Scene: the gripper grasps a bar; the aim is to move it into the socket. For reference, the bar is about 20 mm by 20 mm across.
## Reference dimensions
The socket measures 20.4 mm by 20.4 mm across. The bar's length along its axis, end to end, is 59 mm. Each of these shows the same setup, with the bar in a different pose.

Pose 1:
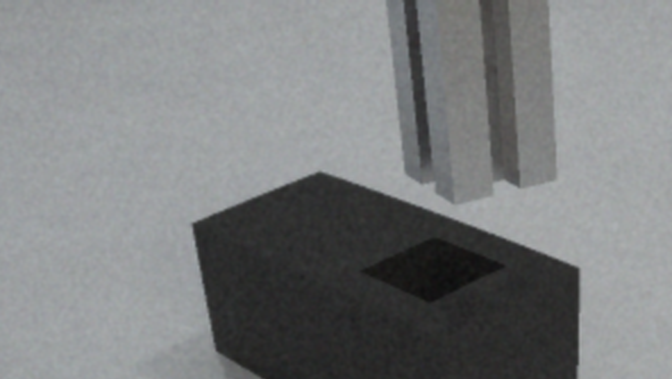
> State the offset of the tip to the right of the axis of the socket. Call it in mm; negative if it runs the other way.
9.5

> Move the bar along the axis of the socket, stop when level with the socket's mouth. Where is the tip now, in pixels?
[483, 286]

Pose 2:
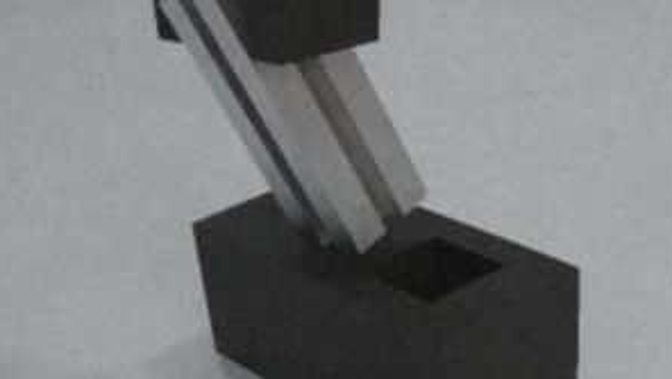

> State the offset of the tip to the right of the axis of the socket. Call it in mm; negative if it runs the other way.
-12.6

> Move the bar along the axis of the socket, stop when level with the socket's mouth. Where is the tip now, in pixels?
[367, 241]

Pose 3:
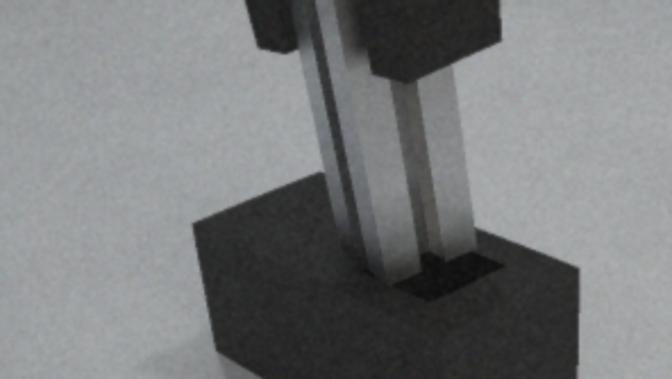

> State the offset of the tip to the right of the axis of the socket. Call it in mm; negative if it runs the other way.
-4.5

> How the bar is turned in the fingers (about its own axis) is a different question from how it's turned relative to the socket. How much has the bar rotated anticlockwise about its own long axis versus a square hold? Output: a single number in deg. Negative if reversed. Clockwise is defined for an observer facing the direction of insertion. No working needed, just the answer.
-13

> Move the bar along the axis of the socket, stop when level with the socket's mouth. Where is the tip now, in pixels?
[408, 258]

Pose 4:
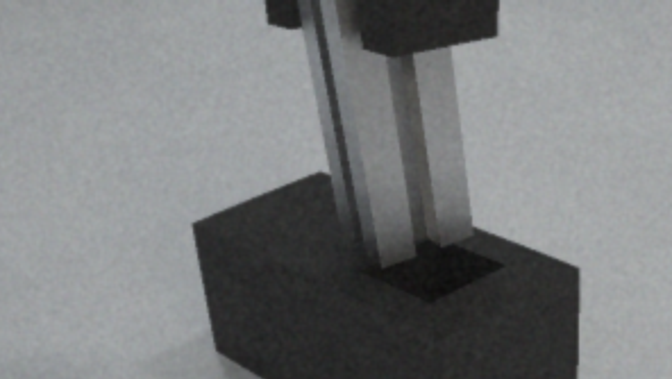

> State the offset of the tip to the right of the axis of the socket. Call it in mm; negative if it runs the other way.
-4.7

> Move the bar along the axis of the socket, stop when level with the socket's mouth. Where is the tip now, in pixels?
[407, 250]
